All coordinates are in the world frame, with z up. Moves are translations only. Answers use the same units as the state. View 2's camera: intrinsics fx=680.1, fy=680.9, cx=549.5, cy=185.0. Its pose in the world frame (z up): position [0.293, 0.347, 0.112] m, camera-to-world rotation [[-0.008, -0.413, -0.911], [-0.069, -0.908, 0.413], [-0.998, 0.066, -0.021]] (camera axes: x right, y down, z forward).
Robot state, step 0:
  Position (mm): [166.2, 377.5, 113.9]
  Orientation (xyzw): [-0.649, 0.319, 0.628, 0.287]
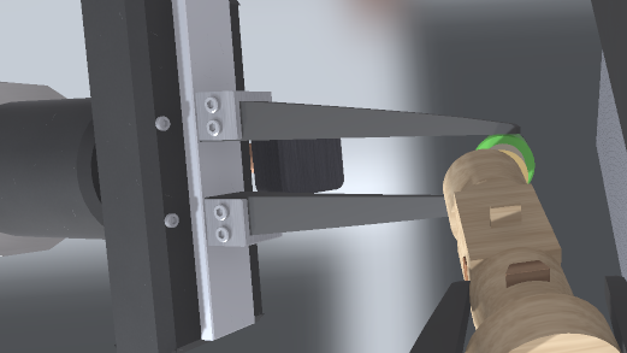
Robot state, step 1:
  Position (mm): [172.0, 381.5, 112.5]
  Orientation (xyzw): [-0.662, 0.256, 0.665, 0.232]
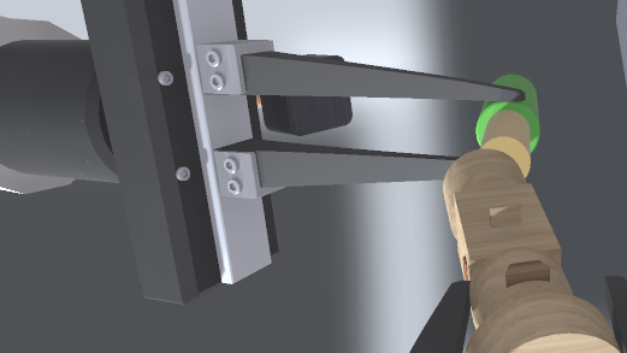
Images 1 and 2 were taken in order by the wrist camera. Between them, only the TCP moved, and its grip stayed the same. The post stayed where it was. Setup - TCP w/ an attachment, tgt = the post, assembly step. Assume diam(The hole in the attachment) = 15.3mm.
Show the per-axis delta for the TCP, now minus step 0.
[5.8, 4.0, -1.4]
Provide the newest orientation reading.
[-0.662, 0.256, 0.665, 0.232]
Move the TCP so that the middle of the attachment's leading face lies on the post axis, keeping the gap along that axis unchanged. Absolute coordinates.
[171.9, 381.3, 108.5]
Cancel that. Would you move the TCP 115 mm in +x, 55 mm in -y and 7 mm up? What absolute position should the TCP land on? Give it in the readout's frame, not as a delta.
[287.0, 326.5, 119.5]
